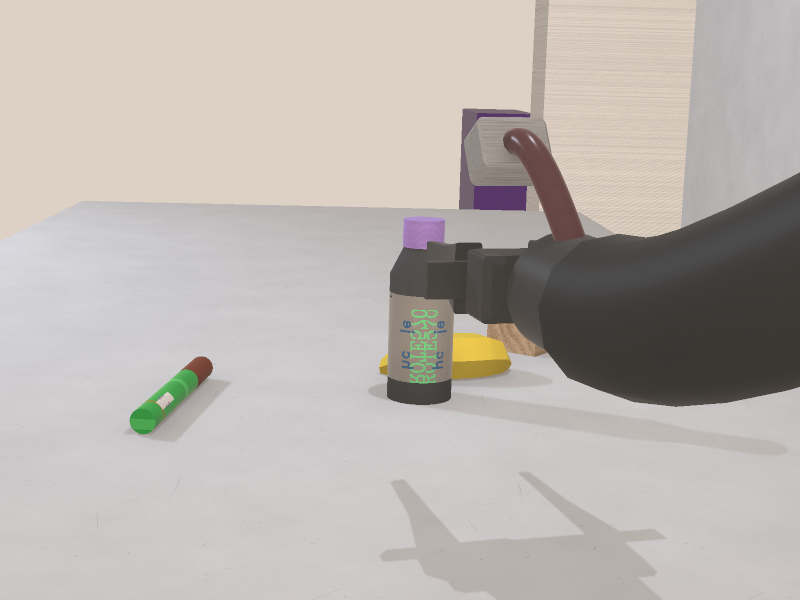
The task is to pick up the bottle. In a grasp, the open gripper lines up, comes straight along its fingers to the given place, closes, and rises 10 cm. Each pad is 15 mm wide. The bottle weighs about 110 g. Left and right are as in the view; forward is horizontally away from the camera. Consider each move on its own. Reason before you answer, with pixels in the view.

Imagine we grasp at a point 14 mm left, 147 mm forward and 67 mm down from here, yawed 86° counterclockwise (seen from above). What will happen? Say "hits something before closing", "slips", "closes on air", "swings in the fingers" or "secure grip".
Open fingertips: [434, 311] and [452, 327]
Their height above the table: 55 mm
Way in: clear.
The fingers overlap it by 8 mm from their tips.
They meet a corner or a slope.
That's too steep for friction to hold.
Answer: slips

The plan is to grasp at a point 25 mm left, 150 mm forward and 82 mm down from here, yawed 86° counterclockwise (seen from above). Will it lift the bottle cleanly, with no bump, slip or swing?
Open fingertips: [418, 331] and [435, 348]
Their height above the table: 40 mm
Way in: clear.
The fingers overlap it by 18 mm from their tips.
Width at the pads: 42 mm
Once gripped, the pads press on it about 15° from head-on.
Weight: about 110 g
Center of mass: [421, 320]
The pads can hold that.
Answer: Yes.

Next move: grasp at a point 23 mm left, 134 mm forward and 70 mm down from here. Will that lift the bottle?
Open fingertips: [390, 328] and [467, 326]
Their height above the table: 52 mm
Way in: clear.
The fingers overlap it by 6 mm from their tips.
They only catch its edge, so the first finger pushes it aside.
Answer: No.

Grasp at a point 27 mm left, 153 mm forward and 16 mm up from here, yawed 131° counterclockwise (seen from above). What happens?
Open fingertips: [394, 192] and [462, 198]
Their height above the table: 138 mm
Way in: clear.
Between the pads: nothing. They close 8 mm to the side of it.
Answer: The fingers miss it, and close on air.

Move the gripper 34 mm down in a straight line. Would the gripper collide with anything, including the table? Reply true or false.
Path of the gripper's tip: [481, 253] to [479, 314]
Height above the table: 122 mm to 88 mm
Nothing is in the way.
Answer: false

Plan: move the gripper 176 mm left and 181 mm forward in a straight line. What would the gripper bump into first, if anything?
Path of the gripper's tip: [481, 253] to [211, 209]
Height above the table: 122 mm to 122 mm
Nothing is in the way.
Answer: Nothing
